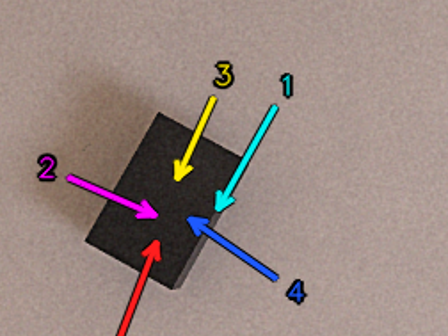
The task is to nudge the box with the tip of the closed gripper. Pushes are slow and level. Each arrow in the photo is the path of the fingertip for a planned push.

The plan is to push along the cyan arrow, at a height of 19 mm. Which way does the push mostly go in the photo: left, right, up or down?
down

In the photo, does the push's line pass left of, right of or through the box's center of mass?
Right of it

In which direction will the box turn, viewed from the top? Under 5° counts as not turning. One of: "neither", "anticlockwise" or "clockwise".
clockwise
